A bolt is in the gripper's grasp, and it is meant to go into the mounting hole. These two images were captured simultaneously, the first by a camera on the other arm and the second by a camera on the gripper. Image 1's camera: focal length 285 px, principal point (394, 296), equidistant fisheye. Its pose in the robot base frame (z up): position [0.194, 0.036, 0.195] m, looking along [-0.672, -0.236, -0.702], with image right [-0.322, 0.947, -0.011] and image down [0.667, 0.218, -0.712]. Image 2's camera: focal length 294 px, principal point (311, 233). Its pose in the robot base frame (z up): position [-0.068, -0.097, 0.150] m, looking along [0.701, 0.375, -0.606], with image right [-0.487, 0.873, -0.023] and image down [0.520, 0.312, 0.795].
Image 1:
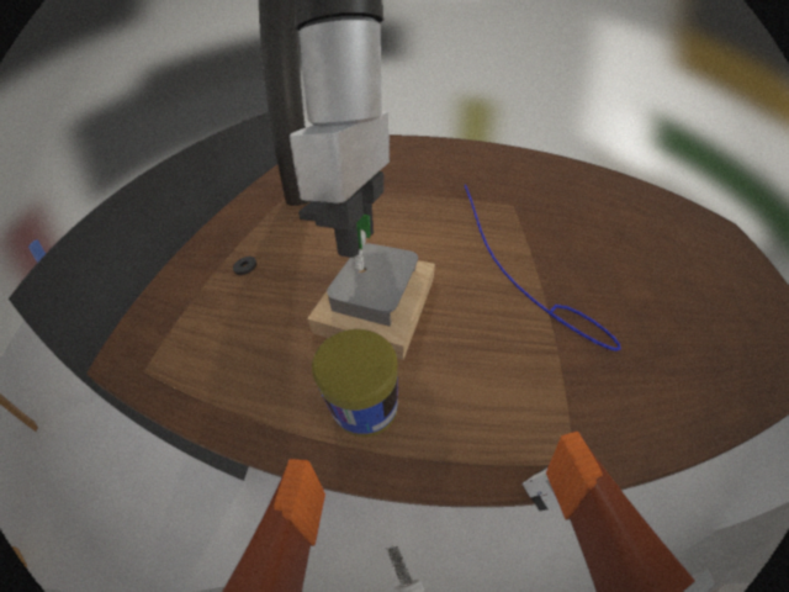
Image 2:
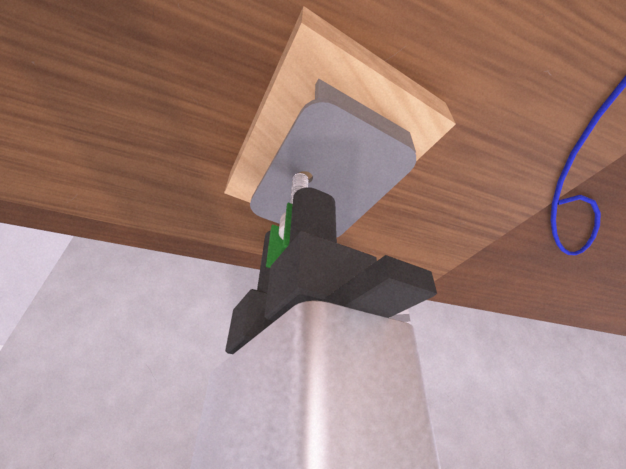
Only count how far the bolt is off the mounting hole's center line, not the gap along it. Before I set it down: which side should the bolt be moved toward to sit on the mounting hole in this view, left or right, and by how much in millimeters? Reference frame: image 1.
Right, 2.0 millimeters

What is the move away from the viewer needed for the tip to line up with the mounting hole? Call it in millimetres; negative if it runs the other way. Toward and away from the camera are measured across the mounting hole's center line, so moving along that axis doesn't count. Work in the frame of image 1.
-0.6
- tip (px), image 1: (359, 268)
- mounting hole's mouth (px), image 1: (361, 269)
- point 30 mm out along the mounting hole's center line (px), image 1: (358, 241)
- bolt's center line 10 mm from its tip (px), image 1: (358, 258)
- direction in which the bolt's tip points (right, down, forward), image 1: [0.01, 0.71, 0.70]
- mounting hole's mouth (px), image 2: (304, 177)
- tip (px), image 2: (300, 178)
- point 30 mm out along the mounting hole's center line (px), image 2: (302, 224)
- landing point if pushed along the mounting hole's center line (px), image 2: (300, 176)
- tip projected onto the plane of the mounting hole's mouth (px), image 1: (359, 269)
